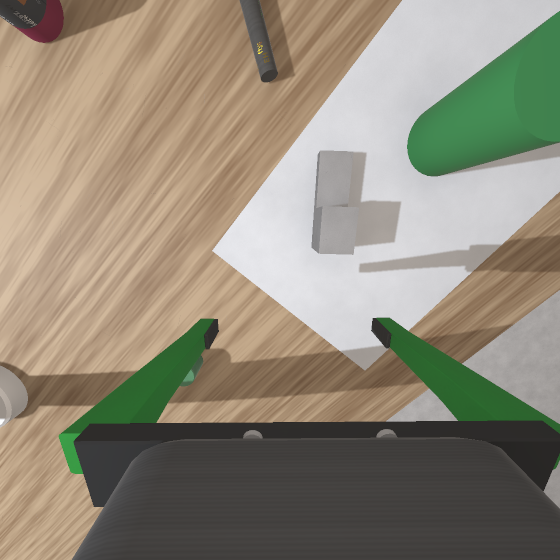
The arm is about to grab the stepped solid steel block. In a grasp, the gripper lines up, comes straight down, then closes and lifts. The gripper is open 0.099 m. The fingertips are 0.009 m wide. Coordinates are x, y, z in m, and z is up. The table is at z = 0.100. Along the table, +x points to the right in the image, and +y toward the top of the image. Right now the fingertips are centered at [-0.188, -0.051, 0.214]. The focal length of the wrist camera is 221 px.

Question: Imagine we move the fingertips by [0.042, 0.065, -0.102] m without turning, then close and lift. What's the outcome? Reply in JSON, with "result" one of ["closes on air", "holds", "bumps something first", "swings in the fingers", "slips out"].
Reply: {"result": "holds"}

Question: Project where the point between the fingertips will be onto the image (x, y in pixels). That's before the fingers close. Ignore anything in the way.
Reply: [330, 220]

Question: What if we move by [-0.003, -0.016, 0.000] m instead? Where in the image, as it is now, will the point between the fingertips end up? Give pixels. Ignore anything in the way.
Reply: [290, 346]

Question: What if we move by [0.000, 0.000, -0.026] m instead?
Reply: [292, 309]

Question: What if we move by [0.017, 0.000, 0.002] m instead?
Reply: [321, 326]

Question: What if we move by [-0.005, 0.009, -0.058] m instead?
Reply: [285, 285]

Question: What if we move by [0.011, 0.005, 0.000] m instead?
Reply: [312, 316]

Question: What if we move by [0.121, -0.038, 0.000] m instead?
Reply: [468, 374]

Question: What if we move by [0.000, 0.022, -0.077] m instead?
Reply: [289, 267]

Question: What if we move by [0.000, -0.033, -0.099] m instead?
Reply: [288, 311]
